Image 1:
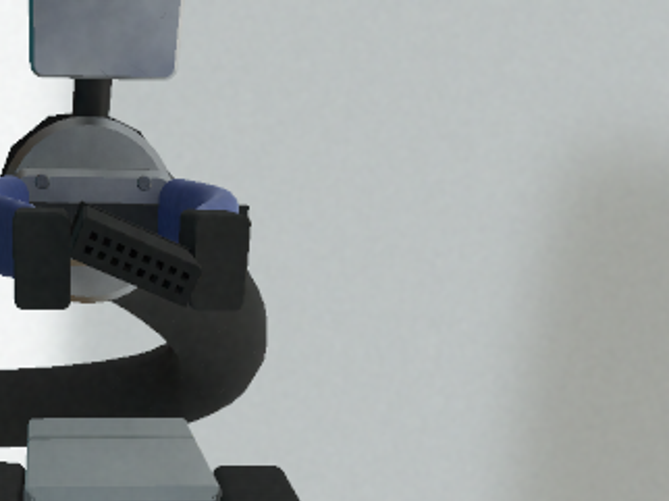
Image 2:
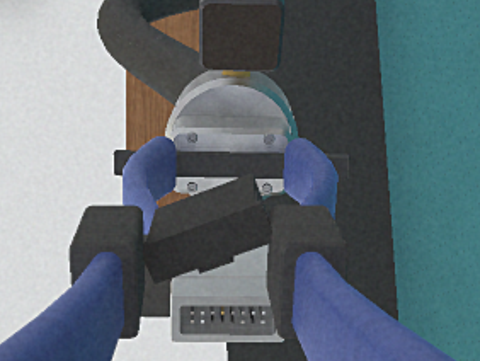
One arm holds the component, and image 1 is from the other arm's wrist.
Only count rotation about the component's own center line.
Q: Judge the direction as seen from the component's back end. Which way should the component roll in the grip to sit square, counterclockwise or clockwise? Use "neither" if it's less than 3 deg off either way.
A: clockwise

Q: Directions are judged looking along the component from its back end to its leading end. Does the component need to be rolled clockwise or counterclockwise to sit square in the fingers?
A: clockwise

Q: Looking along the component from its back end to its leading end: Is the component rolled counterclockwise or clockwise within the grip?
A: counterclockwise

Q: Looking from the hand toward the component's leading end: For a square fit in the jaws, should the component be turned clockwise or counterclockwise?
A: clockwise
